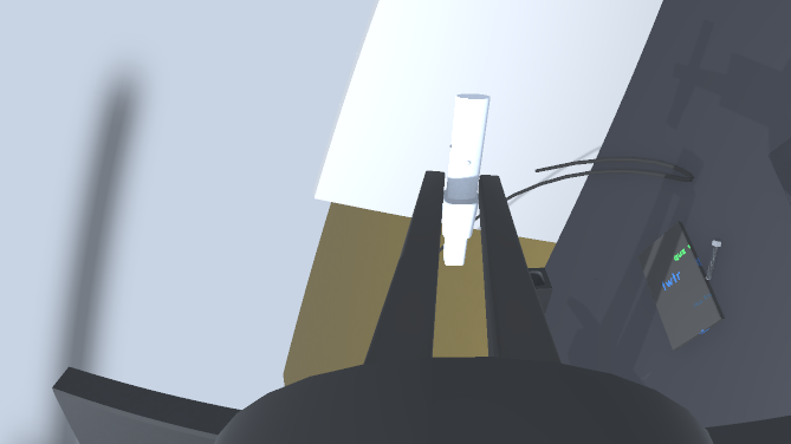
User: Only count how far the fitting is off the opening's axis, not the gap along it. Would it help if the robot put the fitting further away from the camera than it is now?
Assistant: Yes
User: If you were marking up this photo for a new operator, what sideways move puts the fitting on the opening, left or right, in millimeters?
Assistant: Right, 29.3 mm
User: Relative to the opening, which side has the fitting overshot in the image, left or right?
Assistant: Left
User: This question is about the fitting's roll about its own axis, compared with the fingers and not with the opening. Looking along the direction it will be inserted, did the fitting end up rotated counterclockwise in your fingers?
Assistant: Yes
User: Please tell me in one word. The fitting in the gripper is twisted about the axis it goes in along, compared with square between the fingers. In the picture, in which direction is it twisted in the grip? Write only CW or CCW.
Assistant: CCW
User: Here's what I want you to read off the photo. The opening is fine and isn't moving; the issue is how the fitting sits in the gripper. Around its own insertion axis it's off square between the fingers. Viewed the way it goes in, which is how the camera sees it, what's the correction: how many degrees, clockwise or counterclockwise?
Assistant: 10 degrees clockwise
